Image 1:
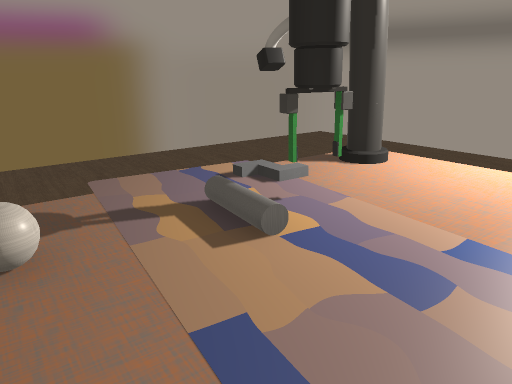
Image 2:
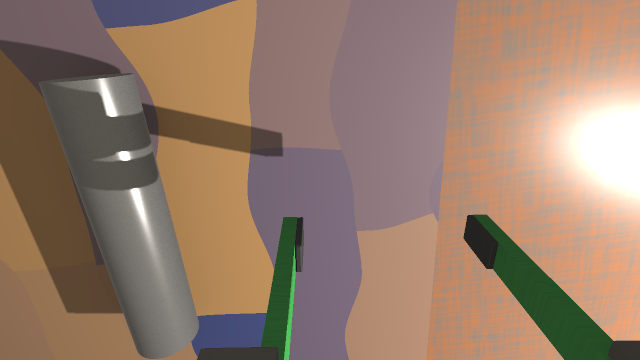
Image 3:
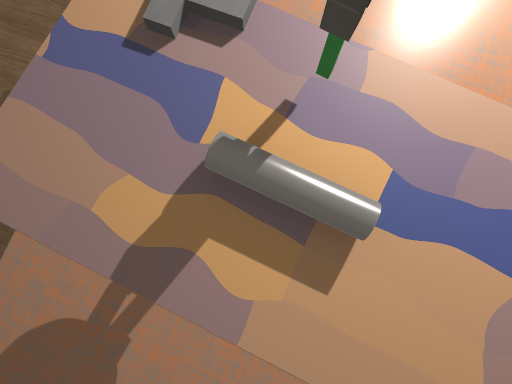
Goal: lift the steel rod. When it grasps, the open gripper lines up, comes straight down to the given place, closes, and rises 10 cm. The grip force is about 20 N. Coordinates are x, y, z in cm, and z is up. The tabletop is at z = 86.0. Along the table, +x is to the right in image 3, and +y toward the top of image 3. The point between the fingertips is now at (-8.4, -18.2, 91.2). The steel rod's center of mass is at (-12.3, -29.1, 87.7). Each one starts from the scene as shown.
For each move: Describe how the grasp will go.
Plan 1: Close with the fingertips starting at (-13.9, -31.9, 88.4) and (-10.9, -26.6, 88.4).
It slips out of the fingers as they lift.
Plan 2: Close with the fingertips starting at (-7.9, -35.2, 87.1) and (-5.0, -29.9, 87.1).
It swings in the fingers, since they grip too far from its center of mass.
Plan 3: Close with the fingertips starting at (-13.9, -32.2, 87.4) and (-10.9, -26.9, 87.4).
It's held firmly, and lifts cleanly.
